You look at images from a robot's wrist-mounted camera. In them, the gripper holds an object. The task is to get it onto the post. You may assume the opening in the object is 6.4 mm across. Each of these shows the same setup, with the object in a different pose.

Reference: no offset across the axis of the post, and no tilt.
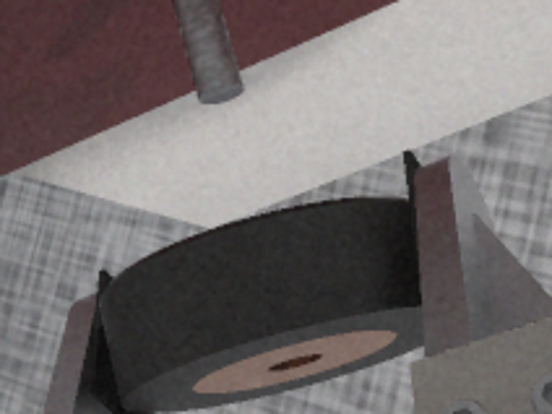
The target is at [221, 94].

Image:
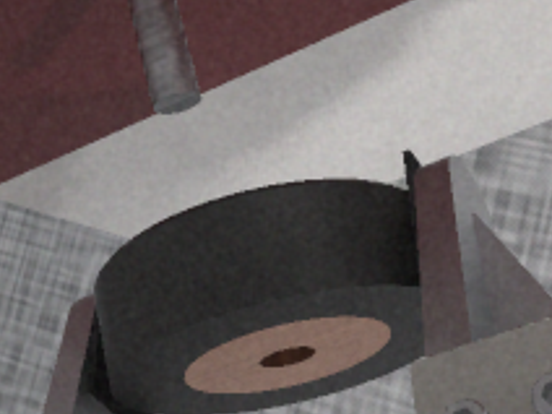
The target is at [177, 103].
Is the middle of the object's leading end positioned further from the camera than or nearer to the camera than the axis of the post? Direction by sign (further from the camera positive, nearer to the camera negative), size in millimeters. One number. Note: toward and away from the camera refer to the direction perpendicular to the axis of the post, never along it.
7.4
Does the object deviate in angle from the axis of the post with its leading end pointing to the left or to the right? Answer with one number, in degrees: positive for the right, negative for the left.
1
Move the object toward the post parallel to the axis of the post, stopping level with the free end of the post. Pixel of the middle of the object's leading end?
[226, 115]
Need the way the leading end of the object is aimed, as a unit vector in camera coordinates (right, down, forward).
[-0.19, -0.85, 0.49]

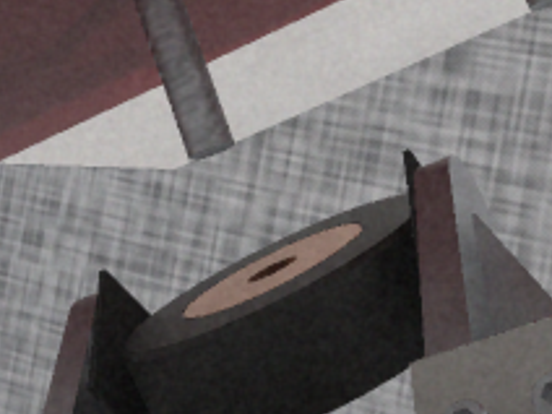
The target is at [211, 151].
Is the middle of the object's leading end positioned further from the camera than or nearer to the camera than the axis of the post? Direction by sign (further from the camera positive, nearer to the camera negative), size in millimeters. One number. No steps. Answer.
1.3
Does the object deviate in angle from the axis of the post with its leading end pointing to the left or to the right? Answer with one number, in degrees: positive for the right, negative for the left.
-7
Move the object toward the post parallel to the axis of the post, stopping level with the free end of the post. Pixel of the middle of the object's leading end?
[228, 147]
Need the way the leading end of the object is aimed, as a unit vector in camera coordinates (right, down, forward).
[-0.45, -0.89, 0.01]

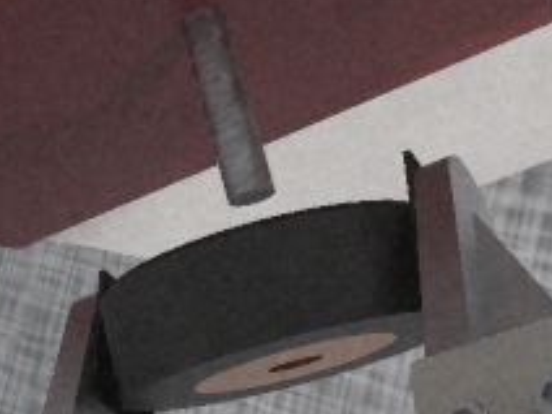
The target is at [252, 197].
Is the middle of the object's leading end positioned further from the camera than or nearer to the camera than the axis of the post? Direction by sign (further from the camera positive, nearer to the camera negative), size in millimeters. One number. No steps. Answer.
0.1
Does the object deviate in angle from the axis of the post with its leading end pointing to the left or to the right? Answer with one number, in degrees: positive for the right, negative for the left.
0
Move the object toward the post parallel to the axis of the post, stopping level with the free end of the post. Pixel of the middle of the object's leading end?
[250, 198]
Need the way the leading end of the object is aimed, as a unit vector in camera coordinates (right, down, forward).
[-0.23, -0.90, 0.36]

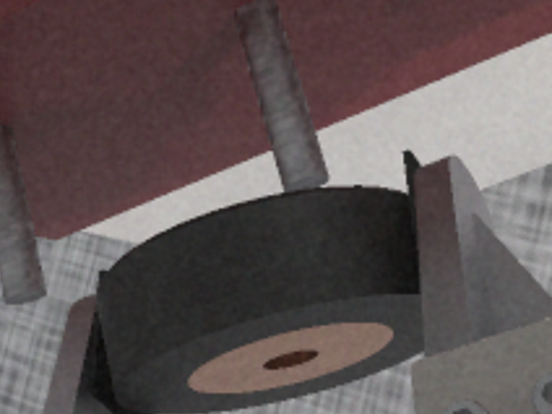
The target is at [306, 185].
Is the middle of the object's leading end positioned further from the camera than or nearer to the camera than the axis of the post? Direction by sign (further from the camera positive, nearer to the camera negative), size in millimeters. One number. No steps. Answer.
-4.4
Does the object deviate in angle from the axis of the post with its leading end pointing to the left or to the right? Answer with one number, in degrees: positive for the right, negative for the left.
1
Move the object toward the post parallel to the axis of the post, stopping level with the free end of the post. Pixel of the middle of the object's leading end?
[246, 190]
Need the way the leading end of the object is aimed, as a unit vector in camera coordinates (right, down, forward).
[-0.21, -0.87, 0.45]

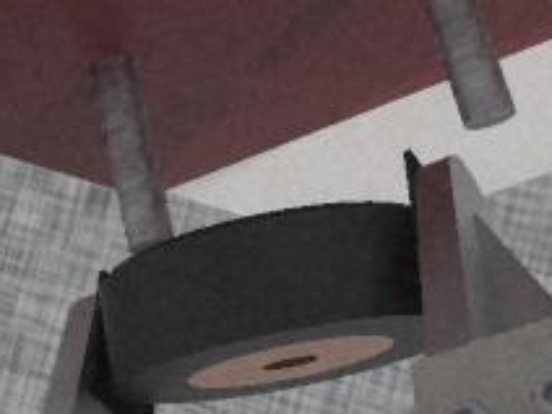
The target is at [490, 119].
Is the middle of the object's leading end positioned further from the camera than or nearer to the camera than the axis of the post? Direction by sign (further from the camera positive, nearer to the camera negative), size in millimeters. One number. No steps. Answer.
10.8
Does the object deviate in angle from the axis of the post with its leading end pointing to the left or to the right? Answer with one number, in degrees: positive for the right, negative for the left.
3
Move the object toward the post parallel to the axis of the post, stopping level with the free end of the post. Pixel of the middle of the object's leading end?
[257, 212]
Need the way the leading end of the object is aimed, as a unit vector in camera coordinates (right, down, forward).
[-0.17, -0.91, 0.38]

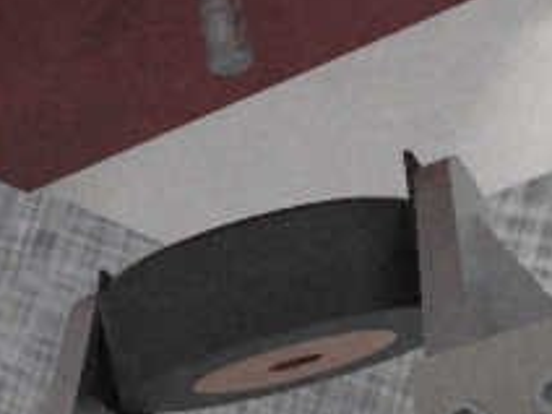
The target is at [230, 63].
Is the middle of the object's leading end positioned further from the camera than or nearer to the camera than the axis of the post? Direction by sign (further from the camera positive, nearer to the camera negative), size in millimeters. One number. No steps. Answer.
-2.1
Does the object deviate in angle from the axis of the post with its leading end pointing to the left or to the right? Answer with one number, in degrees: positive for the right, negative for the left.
-3
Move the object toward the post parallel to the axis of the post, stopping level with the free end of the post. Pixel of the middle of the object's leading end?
[223, 56]
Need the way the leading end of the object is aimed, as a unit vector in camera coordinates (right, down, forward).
[-0.23, -0.89, 0.38]

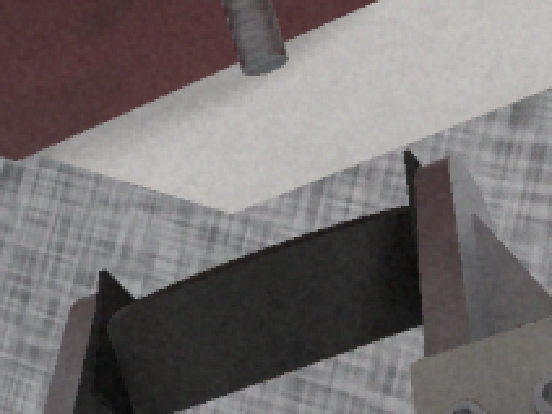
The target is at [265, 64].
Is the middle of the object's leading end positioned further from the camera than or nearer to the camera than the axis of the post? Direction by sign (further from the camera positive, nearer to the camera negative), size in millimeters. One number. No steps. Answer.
4.5
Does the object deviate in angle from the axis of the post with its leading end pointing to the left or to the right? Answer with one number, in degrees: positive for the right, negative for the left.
-4
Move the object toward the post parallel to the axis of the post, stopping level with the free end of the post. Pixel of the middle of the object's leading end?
[220, 91]
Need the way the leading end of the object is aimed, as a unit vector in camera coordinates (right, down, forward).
[-0.33, -0.91, 0.24]
